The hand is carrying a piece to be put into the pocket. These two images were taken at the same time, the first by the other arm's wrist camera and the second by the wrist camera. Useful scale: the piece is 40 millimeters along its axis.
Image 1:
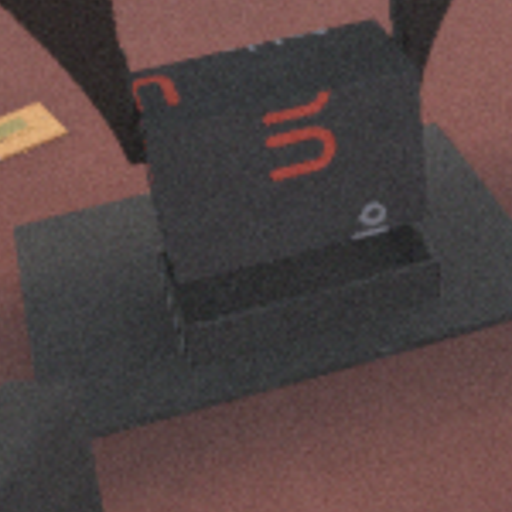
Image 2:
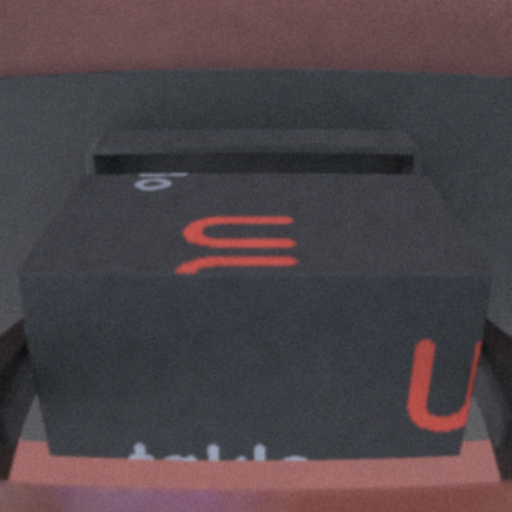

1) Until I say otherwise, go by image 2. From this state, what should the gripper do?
It's lined up and straight, so guide it straight in.
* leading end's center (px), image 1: (288,218)
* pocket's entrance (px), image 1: (294,256)
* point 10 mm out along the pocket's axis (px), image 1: (289,222)
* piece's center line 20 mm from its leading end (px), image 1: (278,146)
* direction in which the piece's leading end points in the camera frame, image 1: [0.04, 0.83, 0.56]
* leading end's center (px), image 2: (254,251)
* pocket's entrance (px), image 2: (253,228)
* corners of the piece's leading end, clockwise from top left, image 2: (83,174), (425,174), (410,322), (98,322)
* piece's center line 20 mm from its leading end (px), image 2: (254,304)
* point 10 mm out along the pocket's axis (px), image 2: (254,249)
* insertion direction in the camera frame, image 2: [0.00, -0.44, 0.90]
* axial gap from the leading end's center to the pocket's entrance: 0.0111 m
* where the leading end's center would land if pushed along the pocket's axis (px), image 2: (254,228)
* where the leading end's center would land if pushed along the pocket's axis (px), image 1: (294,256)
